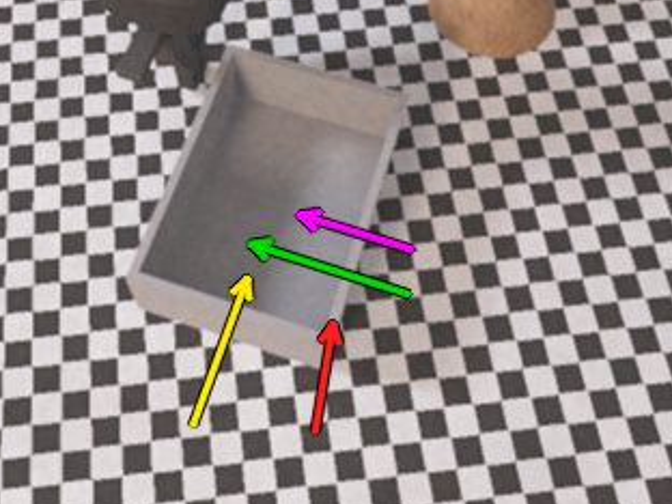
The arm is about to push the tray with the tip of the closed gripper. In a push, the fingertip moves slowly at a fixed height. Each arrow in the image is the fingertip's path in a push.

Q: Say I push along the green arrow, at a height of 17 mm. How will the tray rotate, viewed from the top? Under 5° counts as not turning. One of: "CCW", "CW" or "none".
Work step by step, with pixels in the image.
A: The push goes from (408, 294) to (251, 244).
In the image, it goes mostly left.
The center of mass is at (274, 205).
The push's line passes below the center of mass.
Pushing left, below the center of mass, turns it clockwise.
Answer: CW
